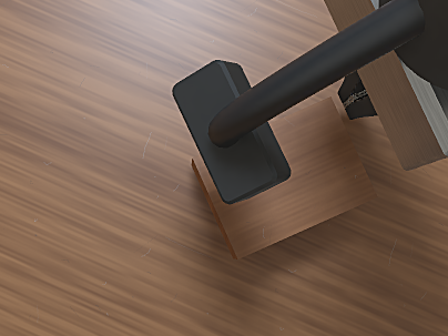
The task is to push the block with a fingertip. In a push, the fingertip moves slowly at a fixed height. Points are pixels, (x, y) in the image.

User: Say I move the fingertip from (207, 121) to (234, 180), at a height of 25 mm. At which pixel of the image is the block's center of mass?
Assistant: (280, 180)

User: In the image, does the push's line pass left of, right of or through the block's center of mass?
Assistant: Left of it

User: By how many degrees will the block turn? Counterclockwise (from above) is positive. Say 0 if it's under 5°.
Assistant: 24
